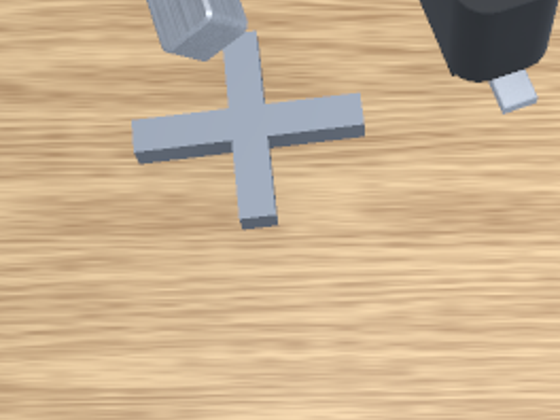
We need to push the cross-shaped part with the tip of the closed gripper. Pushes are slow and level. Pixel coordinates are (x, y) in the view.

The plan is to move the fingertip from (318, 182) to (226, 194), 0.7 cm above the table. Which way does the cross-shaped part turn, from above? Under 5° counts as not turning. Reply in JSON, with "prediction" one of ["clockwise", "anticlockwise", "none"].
{"prediction": "clockwise"}
